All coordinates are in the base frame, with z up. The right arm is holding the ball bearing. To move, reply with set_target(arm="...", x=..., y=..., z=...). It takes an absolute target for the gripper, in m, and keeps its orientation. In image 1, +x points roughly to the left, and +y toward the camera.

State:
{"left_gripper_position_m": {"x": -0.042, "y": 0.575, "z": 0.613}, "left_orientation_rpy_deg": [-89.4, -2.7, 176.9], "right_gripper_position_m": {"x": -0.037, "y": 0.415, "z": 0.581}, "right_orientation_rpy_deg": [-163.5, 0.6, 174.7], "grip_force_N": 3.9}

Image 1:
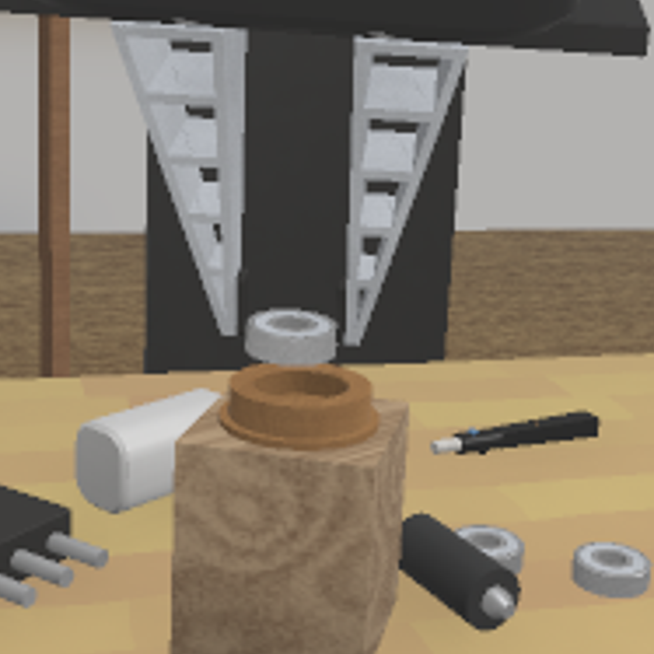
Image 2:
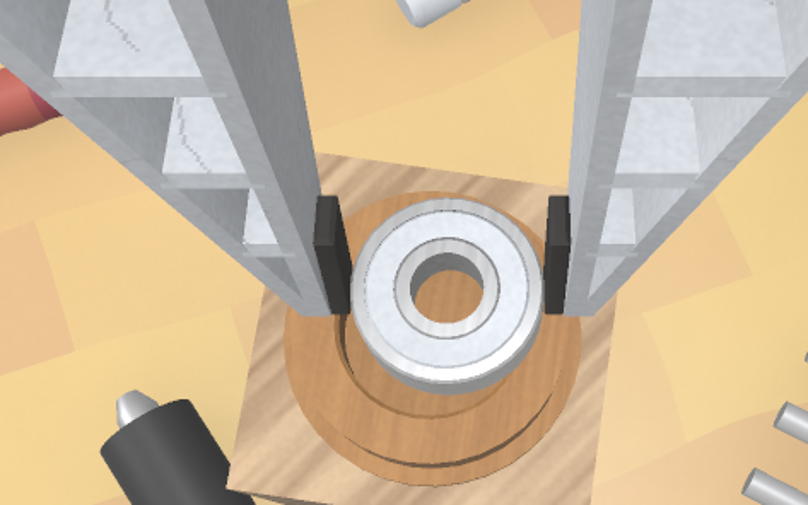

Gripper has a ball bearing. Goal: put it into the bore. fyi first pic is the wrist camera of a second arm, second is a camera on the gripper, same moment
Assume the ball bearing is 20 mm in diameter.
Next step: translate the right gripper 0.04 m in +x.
set_target(arm="right", x=0.003, y=0.415, z=0.581)
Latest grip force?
3.9 N
